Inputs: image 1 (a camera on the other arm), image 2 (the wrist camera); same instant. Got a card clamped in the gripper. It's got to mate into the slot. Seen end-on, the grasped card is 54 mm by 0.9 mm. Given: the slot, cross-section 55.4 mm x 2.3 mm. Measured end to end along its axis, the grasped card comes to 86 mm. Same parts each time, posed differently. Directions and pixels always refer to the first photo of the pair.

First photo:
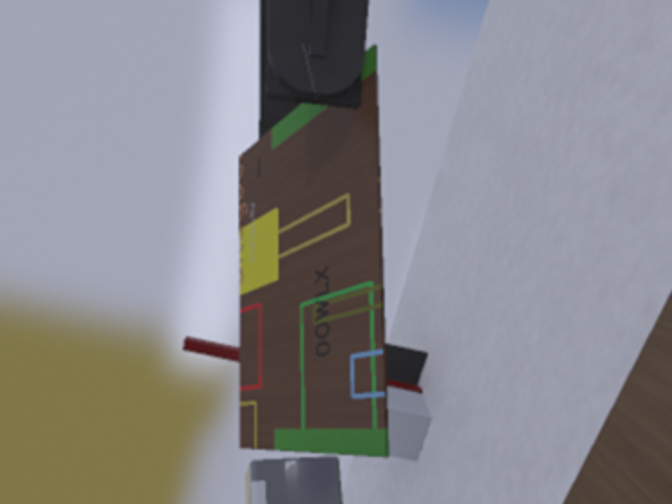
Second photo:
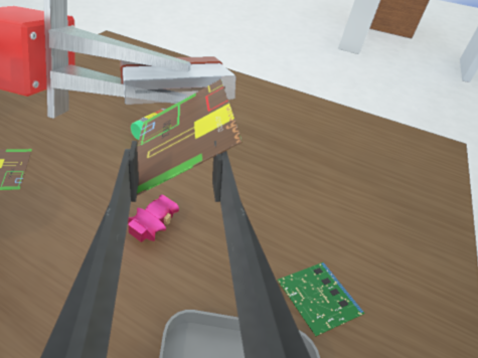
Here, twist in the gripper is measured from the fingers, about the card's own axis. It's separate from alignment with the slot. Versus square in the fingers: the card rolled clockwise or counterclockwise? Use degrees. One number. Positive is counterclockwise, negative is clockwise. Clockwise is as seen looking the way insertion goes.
31

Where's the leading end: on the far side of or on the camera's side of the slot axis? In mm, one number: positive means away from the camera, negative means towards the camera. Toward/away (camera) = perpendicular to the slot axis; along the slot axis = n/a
0.3

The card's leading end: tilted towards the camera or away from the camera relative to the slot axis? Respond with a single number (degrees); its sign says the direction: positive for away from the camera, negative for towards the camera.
9

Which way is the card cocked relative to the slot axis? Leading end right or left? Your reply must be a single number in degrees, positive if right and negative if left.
-3

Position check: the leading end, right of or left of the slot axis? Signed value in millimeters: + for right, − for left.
5.8

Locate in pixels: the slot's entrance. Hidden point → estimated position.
(277, 472)

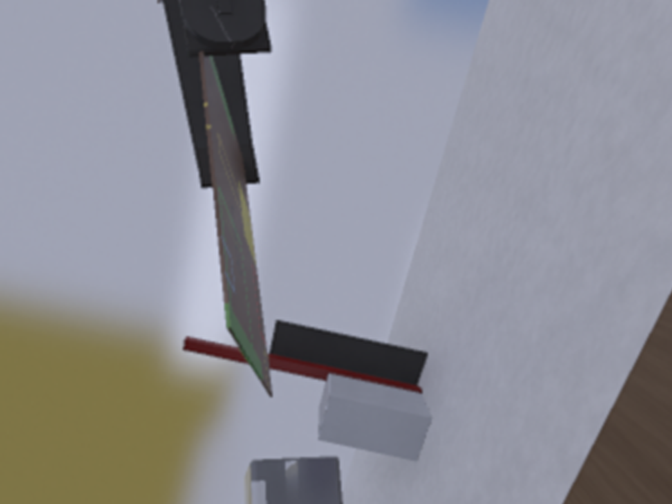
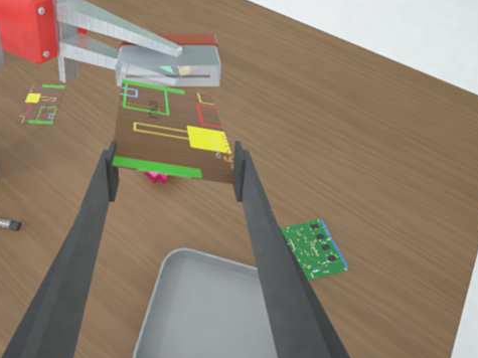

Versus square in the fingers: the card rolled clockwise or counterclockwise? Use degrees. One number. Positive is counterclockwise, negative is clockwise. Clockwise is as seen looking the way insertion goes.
-13

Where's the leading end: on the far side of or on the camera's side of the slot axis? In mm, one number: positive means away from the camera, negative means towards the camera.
-0.2

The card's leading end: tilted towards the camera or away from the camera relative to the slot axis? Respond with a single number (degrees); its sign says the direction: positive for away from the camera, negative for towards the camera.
-3

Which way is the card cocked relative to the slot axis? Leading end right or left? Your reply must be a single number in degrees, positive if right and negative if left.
4

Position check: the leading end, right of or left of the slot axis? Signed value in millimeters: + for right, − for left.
-4.3

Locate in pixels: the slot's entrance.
(277, 472)
